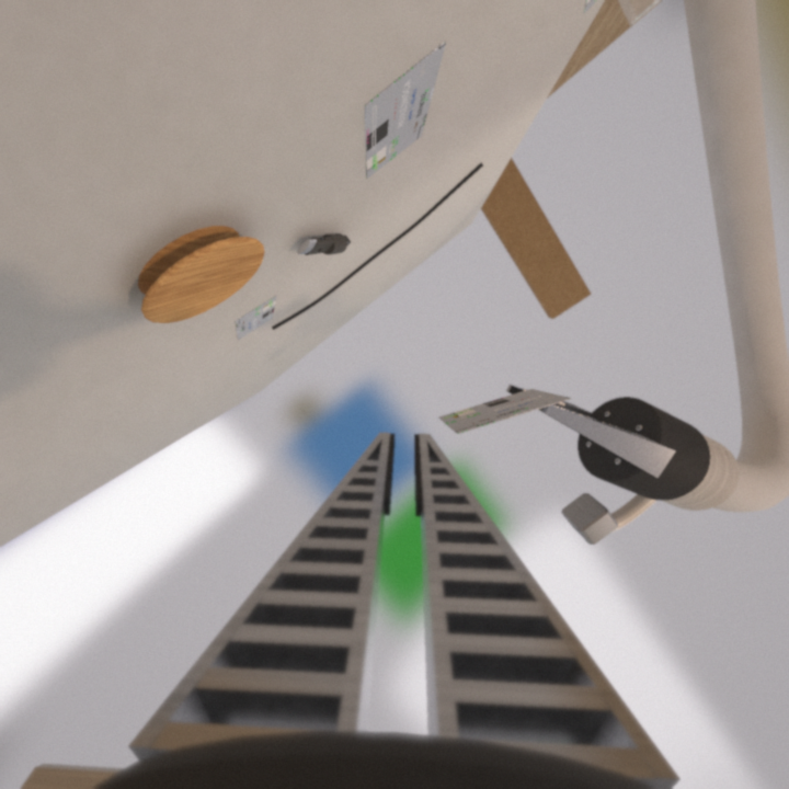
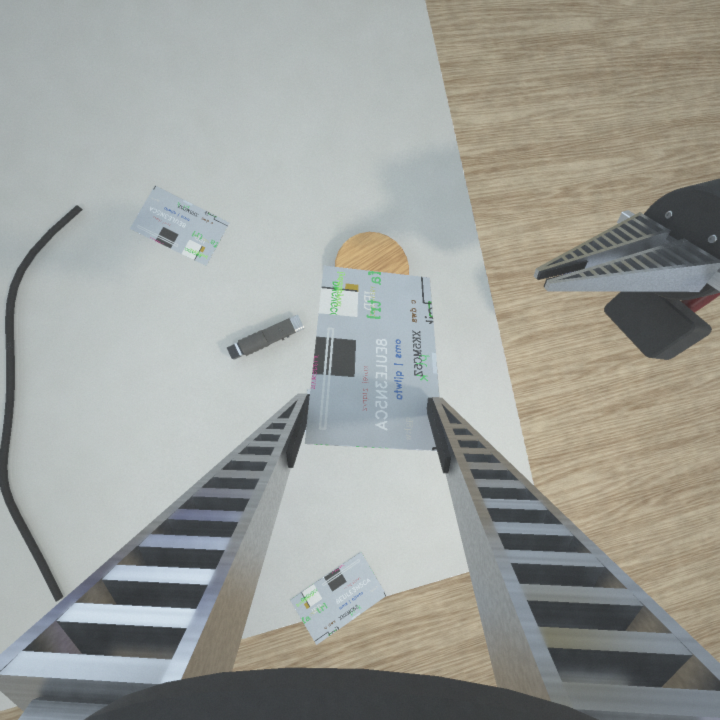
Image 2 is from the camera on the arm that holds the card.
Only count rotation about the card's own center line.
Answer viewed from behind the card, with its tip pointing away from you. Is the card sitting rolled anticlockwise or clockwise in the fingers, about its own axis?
clockwise
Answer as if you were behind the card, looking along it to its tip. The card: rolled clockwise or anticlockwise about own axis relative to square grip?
clockwise
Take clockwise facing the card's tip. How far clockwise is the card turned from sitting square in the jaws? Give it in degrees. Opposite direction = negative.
-8
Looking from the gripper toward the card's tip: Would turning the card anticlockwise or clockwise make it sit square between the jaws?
anticlockwise
